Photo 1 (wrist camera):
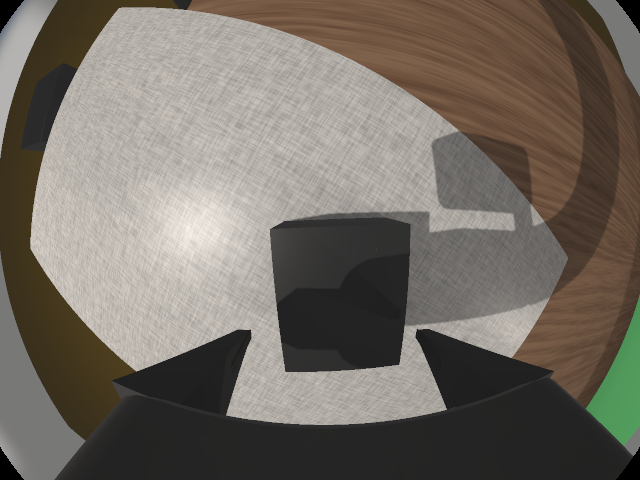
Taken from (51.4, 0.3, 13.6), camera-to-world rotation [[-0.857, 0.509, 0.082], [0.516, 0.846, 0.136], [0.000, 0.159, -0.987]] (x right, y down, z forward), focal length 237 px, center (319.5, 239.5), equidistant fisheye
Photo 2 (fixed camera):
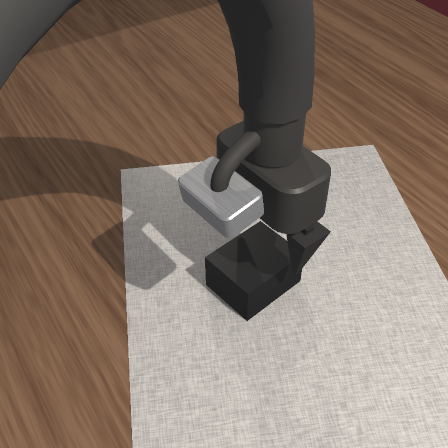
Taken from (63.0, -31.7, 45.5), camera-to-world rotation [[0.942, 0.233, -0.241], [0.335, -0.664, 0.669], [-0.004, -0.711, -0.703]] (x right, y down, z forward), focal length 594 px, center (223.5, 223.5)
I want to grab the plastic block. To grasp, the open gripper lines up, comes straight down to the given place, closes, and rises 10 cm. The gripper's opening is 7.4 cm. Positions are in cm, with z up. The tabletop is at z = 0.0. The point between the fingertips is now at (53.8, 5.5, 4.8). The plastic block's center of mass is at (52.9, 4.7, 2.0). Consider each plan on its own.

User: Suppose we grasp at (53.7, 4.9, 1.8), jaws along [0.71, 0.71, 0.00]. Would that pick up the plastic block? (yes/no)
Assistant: no

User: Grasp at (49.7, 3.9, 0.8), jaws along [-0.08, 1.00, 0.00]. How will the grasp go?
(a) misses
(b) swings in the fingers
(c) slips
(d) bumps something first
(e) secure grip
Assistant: c

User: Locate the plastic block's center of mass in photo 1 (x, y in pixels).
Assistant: (339, 291)
